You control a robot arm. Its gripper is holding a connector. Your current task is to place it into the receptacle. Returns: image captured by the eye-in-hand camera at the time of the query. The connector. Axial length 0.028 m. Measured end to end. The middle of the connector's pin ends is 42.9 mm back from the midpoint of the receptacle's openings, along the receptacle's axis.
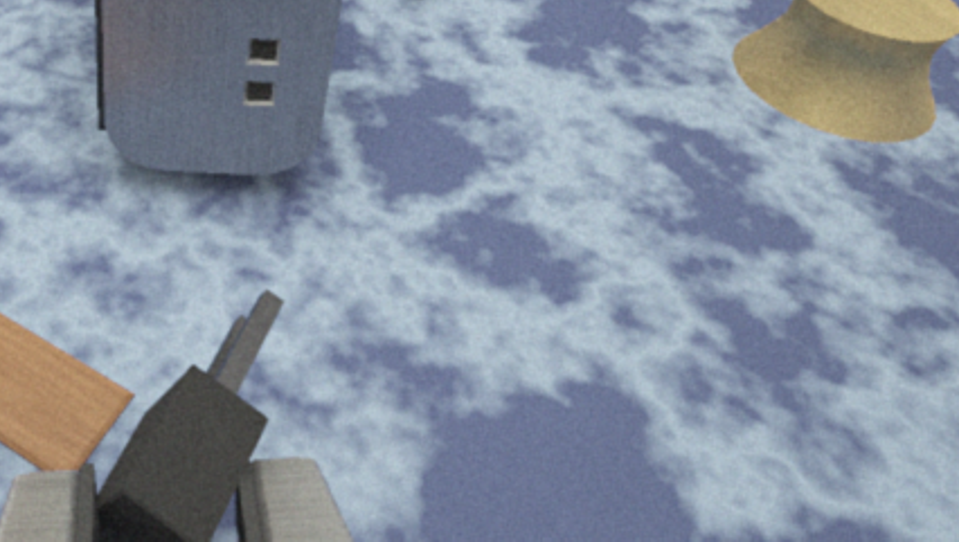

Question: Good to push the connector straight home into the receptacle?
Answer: No. Swing the connector's back end 27 degrees right and 4 degrees towards the camera, pivoting on its leading end. Roll it 20 degrees counterclockwise, as seen from its back end. Shift the connector 2.0 mm right. Then push it straight in.
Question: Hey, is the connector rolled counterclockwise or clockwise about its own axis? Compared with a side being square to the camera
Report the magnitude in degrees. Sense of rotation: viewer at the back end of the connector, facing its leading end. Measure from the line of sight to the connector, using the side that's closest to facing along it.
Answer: 9 degrees clockwise
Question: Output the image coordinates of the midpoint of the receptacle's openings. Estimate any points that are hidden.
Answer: x=261, y=73
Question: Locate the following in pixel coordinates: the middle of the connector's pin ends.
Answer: x=258, y=311
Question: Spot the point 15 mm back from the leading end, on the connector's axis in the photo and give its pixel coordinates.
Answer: x=197, y=425
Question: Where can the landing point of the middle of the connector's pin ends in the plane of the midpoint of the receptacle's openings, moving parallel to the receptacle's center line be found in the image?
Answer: x=247, y=72
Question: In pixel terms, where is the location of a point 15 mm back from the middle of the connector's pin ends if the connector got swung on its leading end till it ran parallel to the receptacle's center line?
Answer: x=263, y=435
